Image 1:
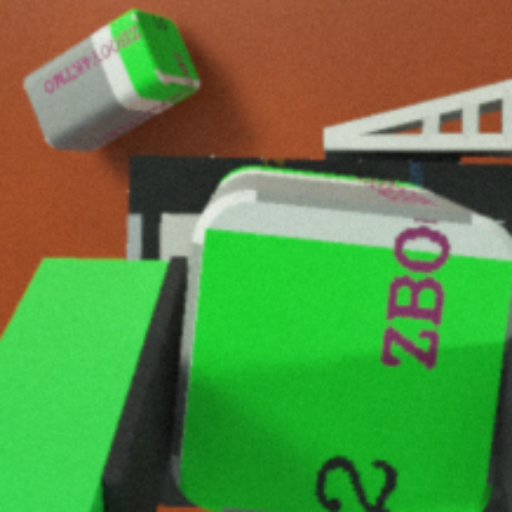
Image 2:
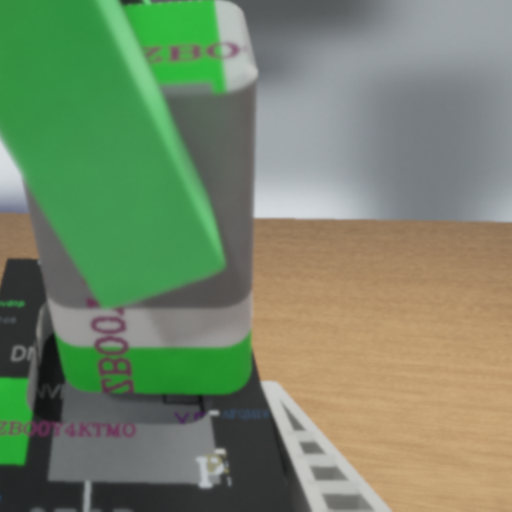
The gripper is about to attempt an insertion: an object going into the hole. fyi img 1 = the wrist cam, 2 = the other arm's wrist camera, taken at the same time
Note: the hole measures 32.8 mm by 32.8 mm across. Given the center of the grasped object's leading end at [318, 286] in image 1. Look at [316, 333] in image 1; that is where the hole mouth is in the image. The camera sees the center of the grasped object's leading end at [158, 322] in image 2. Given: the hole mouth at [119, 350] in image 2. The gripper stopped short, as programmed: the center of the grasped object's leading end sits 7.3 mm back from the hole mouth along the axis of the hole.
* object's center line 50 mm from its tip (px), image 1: [342, 356]
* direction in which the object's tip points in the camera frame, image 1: [-0.06, -0.12, 0.99]
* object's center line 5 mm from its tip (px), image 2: [156, 303]
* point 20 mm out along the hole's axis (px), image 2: [120, 266]
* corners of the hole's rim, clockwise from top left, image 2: [43, 292], [196, 294], [217, 425], [21, 422]
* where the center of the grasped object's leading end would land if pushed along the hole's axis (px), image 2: [156, 352]
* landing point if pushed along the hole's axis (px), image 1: [319, 285]
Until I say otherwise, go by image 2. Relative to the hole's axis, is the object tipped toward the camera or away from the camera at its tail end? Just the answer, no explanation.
toward
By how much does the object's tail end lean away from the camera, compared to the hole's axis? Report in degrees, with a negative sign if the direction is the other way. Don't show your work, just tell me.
-4.2
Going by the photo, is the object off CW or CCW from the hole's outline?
It's off 4.9° CW.
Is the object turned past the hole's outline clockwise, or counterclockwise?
clockwise
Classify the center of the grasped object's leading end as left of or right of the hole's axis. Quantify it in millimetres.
right, 7 mm
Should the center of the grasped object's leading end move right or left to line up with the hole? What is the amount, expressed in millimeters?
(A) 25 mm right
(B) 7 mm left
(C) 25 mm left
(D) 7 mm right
B
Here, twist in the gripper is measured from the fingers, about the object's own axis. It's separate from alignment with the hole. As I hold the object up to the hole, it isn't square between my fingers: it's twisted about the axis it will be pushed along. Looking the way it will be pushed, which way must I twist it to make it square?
Counterclockwise
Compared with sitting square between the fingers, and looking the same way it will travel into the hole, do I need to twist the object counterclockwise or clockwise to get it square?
counterclockwise
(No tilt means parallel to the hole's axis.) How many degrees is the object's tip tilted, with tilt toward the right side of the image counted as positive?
5.9°
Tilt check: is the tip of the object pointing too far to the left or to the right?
right
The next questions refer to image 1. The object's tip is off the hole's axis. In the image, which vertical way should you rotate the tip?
Down
